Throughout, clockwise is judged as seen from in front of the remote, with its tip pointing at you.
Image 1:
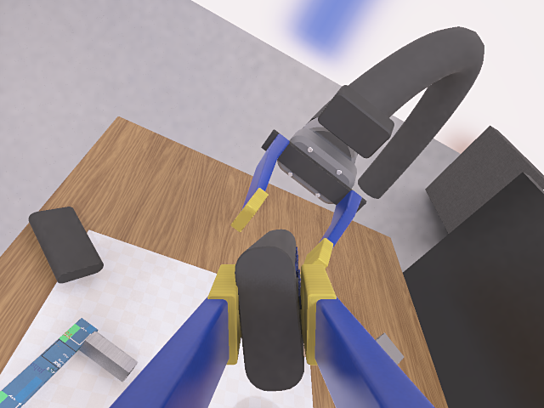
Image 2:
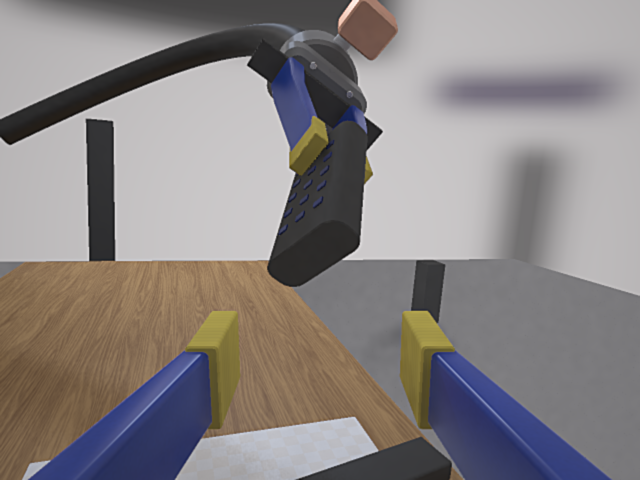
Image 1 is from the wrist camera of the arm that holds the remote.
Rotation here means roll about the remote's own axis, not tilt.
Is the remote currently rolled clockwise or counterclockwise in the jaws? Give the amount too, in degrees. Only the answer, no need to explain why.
6.2° clockwise
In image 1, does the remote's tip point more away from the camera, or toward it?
away
